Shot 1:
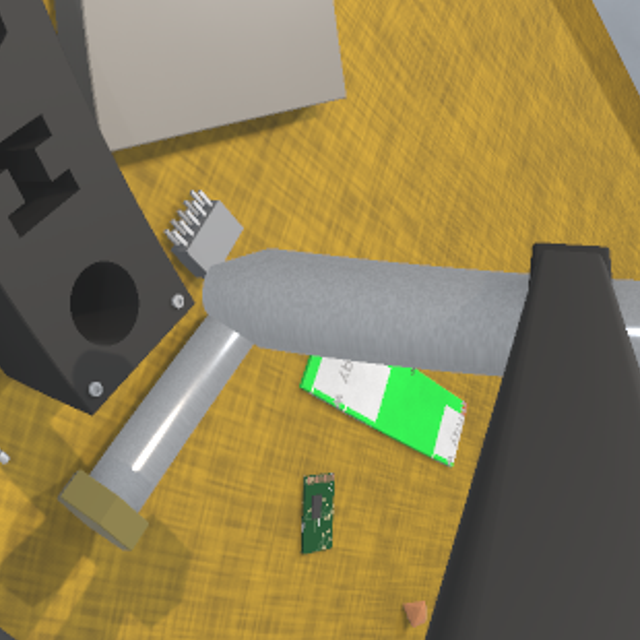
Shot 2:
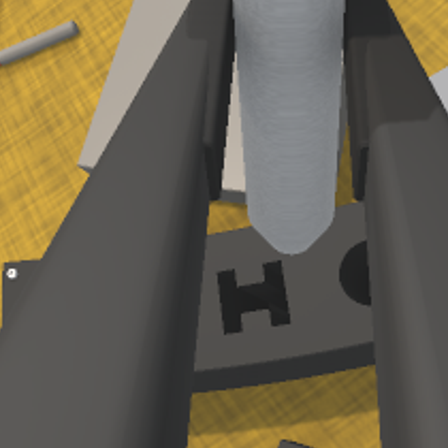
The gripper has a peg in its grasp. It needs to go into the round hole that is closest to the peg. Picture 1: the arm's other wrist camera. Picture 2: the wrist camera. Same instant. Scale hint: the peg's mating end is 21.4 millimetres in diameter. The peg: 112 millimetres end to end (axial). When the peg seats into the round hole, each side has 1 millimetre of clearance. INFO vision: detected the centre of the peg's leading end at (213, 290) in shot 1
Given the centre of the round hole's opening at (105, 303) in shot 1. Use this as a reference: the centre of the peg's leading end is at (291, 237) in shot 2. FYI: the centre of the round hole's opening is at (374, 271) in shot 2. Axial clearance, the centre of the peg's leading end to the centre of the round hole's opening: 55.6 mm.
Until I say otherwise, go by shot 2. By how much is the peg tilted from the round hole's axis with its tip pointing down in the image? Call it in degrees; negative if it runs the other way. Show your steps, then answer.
Tip at (291, 237)
50 mm back along its center line: (289, 109)
If it were straight, that would be at (219, 177)
The difference has a component of 71.1 px up in the image
At about 4.29 px/mm, that's 71.1 / 4.29 = 16.6 mm
Its tail end leans asin(16.6 / 50) = 19° that way, so its tip points down in the image
=> +19
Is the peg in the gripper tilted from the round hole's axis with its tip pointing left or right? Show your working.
Tip at (291, 237)
50 mm back along its center line: (289, 109)
If it were straight, that would be at (219, 177)
The difference has a component of 60.8 px right
At about 4.54 px/mm, that's 60.8 / 4.54 = 13.4 mm
Its tail end leans asin(13.4 / 50) = 16° that way, so its tip points left
=> Left
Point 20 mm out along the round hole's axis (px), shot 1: (144, 312)
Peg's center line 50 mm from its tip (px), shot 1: (438, 318)
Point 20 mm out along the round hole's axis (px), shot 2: (361, 259)
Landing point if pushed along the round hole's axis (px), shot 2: (342, 277)
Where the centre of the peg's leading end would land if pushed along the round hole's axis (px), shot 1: (87, 271)
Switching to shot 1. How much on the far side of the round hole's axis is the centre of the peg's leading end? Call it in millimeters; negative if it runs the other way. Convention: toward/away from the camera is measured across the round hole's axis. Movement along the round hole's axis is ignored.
-7.1
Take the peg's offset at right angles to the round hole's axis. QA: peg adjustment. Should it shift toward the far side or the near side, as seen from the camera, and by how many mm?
Far side, 7.1 mm
